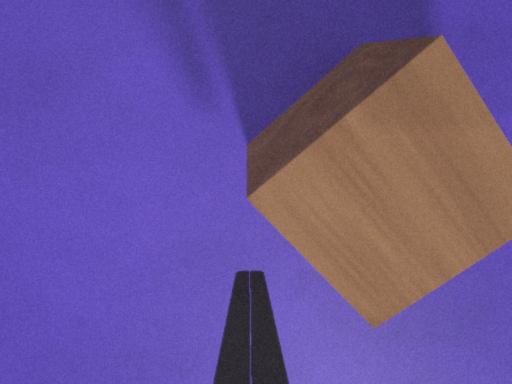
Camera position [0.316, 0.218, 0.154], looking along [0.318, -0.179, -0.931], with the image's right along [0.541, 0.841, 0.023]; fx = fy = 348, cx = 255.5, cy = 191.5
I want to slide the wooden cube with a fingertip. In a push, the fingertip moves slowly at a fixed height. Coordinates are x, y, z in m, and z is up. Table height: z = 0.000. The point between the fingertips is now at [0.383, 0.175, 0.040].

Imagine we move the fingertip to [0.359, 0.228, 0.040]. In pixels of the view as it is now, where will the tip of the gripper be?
[341, 153]

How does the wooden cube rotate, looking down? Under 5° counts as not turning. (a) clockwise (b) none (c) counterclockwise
a
